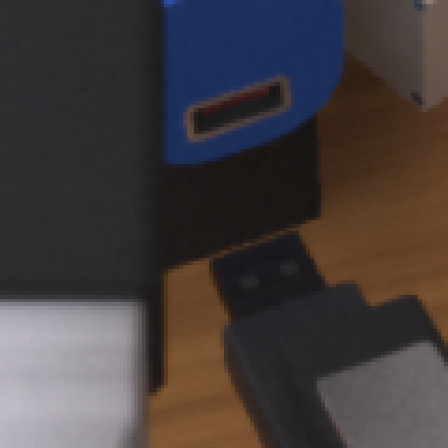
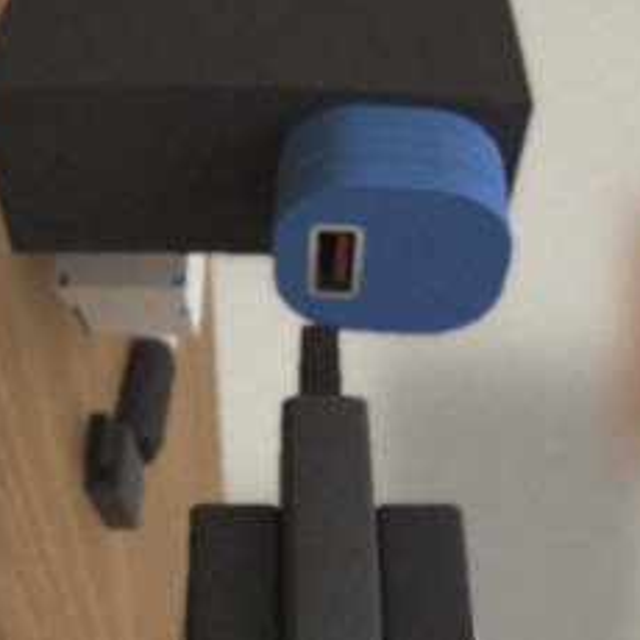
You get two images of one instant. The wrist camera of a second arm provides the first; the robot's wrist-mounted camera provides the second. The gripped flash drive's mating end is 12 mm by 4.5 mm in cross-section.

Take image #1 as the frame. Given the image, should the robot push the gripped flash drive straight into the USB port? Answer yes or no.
No. Tilt the gripped flash drive's tail end 4° away from the camera, pivoting on its tip. Move the gripped flash drive 6.8 mm right and 0.5 mm toward the camera. Then push it straight in.
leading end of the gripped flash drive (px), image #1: (253, 255)
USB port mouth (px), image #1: (238, 109)
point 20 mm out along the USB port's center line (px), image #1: (295, 219)
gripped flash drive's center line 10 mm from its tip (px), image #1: (283, 312)
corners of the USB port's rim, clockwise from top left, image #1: (191, 111), (281, 81), (283, 106), (194, 136)
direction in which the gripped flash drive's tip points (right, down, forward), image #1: [-0.34, -0.62, 0.71]
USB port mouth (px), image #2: (335, 262)
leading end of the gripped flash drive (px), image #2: (317, 354)
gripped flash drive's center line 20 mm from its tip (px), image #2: (322, 497)
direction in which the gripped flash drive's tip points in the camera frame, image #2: [0.00, -0.89, 0.46]
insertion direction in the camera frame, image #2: [0.07, -0.88, 0.46]
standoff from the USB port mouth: 21.6 mm
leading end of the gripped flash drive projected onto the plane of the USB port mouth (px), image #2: (321, 229)
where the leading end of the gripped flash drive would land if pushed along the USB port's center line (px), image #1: (194, 134)
